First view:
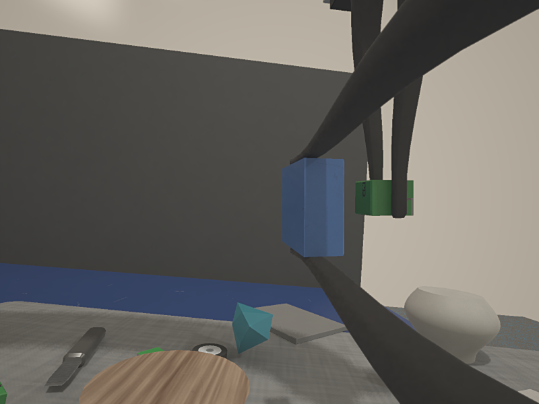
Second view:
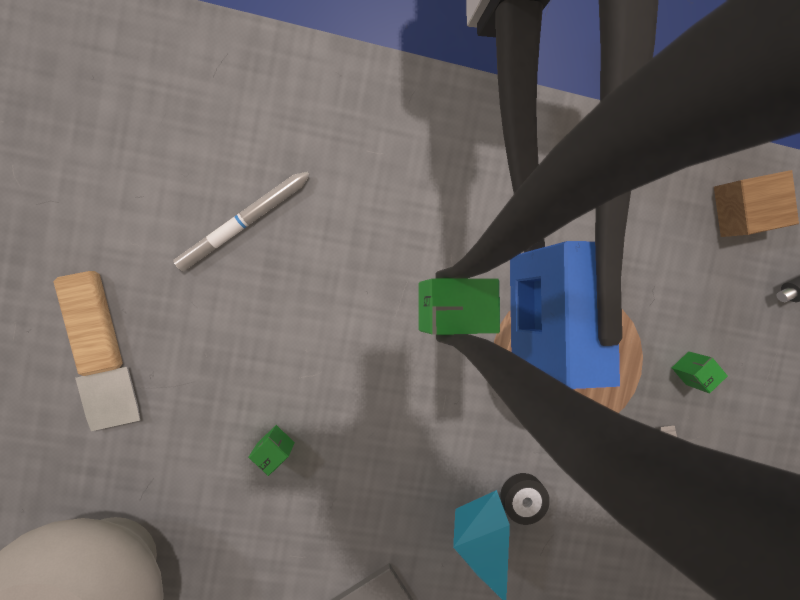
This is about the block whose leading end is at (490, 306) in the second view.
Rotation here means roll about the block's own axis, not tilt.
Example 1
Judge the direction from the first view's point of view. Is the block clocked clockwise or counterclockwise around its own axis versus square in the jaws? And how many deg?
0 degrees
